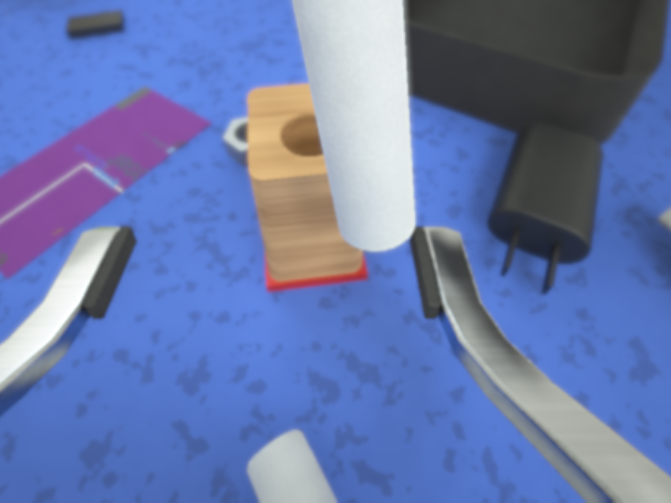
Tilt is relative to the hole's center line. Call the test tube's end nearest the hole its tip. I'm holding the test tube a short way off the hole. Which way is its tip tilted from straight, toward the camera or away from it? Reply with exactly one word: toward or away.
toward
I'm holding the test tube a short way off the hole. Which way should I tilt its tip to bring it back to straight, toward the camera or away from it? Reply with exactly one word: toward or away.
away
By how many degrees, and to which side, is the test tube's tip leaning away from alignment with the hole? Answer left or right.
10 degrees, right
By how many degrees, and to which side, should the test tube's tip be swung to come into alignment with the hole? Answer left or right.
10 degrees, left
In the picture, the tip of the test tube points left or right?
right
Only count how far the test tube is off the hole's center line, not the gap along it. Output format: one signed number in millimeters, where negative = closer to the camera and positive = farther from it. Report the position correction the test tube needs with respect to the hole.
32.6
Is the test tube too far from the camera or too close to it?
Too close to the camera, by 32.6 mm.
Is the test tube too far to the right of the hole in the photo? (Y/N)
Y
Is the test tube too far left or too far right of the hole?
right
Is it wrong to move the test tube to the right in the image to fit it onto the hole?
Yes
